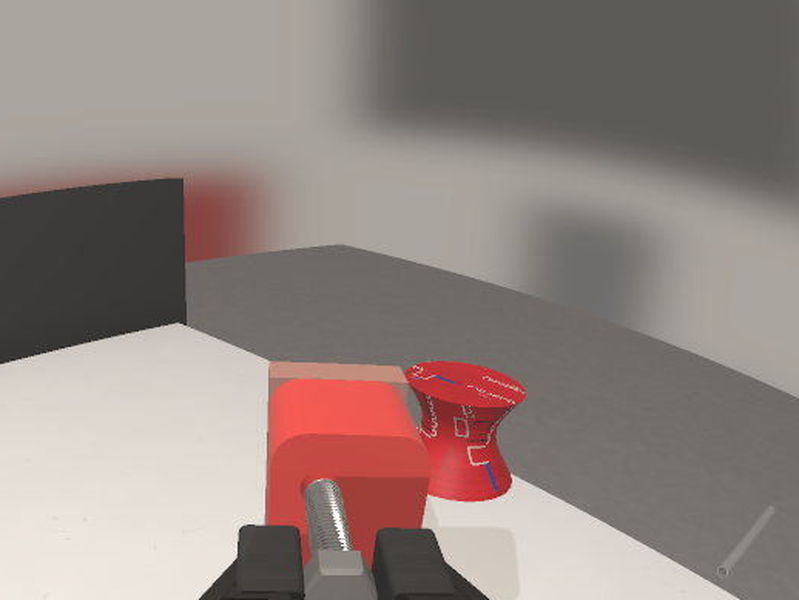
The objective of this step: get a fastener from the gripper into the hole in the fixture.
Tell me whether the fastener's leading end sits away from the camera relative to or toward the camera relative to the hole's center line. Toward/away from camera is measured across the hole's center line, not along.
Toward
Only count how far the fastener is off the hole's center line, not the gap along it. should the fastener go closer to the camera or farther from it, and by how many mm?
farther from the camera, 4.2 mm
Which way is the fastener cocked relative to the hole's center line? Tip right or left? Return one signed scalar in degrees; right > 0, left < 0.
0
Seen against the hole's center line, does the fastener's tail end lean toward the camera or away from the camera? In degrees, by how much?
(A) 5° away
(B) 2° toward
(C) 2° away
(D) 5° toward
B
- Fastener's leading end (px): (322,494)
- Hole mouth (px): (318,488)
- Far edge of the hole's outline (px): (321,504)
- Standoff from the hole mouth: 9.9 mm
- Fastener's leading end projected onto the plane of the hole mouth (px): (319,471)
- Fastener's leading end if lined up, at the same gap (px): (322,511)
